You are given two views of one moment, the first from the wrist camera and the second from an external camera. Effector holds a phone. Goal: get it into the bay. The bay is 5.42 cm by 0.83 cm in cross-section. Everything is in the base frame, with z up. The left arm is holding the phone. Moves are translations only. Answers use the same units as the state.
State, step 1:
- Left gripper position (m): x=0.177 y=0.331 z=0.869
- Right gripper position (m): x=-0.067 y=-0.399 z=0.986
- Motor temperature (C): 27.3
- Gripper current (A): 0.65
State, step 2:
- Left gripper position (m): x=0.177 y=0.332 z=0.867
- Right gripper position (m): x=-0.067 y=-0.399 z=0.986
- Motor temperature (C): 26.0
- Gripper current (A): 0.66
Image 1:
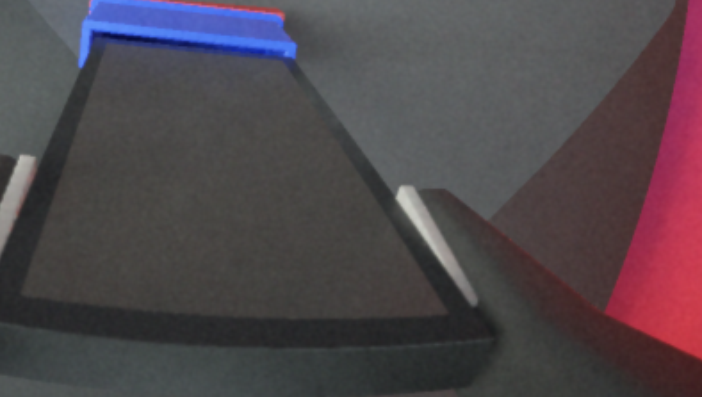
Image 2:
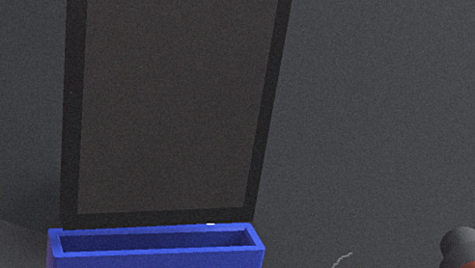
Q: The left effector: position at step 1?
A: x=0.177 y=0.331 z=0.869

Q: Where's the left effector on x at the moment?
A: 0.177 m

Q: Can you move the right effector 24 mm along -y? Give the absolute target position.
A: x=-0.067 y=-0.423 z=0.986
